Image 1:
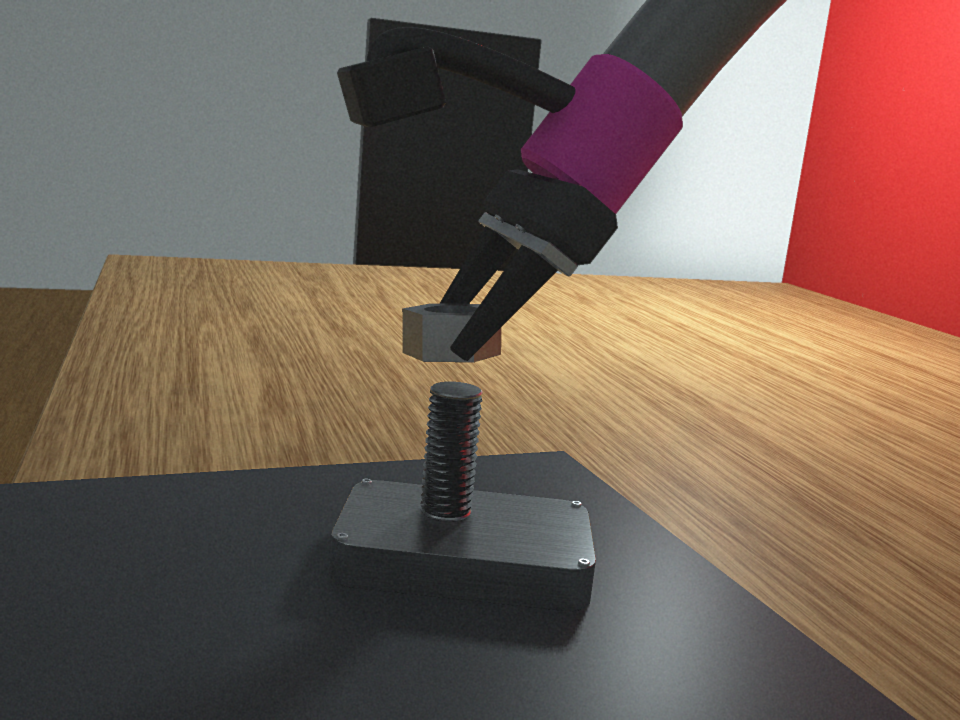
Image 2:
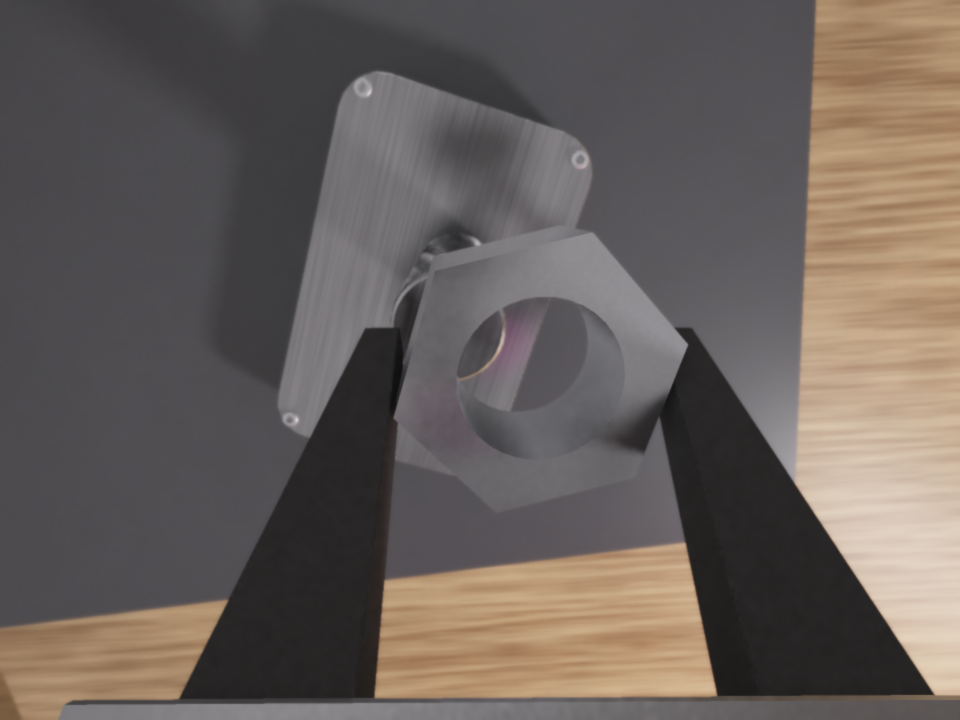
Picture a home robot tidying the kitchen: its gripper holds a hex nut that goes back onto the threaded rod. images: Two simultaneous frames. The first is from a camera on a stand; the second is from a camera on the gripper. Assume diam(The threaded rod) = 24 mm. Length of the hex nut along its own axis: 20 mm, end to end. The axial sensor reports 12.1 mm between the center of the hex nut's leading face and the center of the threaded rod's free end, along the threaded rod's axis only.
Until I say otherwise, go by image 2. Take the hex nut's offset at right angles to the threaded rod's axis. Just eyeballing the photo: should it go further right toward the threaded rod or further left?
It should go further left.
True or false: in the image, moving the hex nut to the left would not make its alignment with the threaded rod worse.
True
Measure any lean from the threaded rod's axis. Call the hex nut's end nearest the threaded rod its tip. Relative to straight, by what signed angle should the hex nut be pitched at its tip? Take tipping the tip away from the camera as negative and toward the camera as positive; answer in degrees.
+4°
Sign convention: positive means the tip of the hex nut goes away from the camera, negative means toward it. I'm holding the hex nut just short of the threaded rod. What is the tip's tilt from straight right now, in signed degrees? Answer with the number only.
4
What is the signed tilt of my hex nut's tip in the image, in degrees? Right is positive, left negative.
-5°
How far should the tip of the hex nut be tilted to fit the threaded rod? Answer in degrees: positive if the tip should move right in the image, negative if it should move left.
+5°
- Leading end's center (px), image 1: (451, 354)
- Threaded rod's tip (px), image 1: (456, 388)
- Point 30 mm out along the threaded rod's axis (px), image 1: (462, 322)
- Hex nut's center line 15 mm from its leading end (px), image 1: (451, 321)
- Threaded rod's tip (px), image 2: (447, 329)
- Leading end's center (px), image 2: (519, 346)
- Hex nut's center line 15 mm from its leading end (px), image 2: (534, 370)
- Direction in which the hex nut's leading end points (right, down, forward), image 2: [-0.09, -0.27, 0.96]
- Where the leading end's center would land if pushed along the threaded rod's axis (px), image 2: (515, 327)
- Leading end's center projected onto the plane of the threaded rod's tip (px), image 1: (449, 379)
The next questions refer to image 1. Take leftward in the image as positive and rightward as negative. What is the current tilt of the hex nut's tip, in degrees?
-5°
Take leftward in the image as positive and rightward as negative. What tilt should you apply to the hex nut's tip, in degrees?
5°
